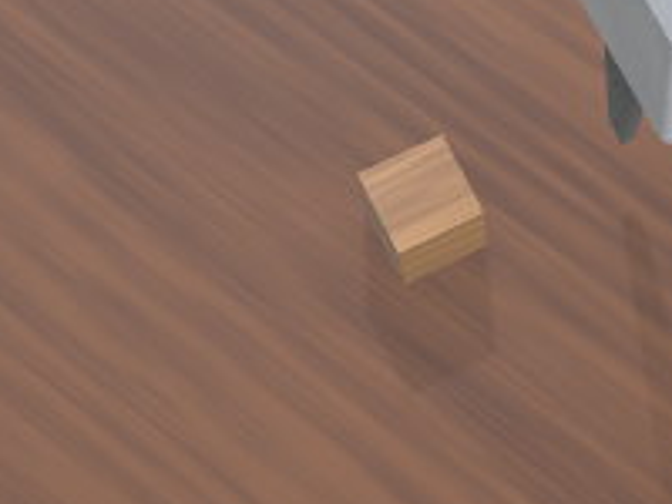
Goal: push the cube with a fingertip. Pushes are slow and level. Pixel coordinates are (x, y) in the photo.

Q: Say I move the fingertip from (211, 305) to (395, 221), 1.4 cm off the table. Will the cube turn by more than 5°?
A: No.
